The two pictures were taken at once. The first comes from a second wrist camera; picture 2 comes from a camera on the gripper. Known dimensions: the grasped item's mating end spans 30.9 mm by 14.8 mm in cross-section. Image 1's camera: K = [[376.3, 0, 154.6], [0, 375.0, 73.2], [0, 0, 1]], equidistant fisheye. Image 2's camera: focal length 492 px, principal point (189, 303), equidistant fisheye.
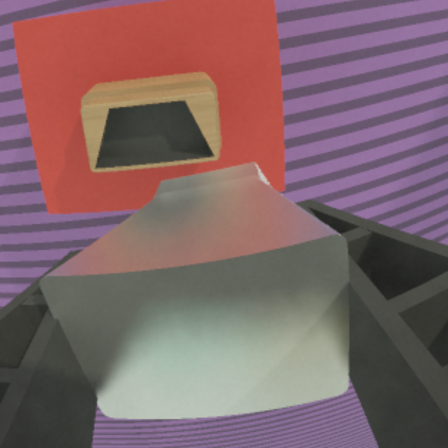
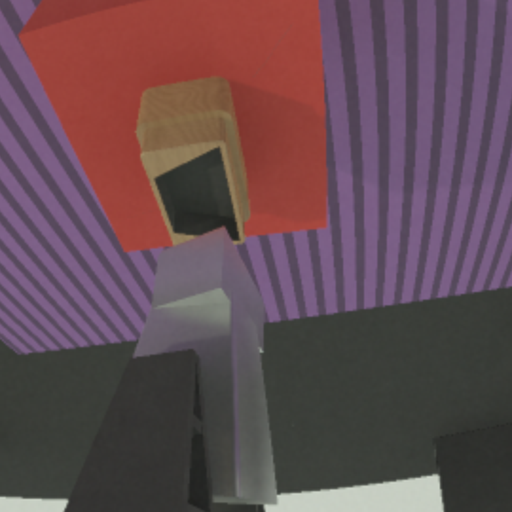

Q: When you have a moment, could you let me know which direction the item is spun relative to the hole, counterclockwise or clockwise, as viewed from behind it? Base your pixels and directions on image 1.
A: Counterclockwise
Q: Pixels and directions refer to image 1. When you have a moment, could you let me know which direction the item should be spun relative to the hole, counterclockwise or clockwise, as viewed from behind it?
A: Clockwise
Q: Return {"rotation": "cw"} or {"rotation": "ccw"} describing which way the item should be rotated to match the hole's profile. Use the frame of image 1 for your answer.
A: {"rotation": "cw"}
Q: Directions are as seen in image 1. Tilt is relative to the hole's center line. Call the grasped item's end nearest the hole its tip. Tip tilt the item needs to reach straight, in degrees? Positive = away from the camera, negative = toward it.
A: -6°
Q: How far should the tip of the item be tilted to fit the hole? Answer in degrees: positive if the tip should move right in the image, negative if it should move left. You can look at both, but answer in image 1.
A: -8°
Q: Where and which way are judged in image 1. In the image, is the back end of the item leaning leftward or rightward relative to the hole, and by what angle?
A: Leftward, 8°
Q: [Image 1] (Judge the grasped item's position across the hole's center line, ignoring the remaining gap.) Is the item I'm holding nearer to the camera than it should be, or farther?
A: It's farther than it should be.
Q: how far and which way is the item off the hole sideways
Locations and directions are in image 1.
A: 14 mm right
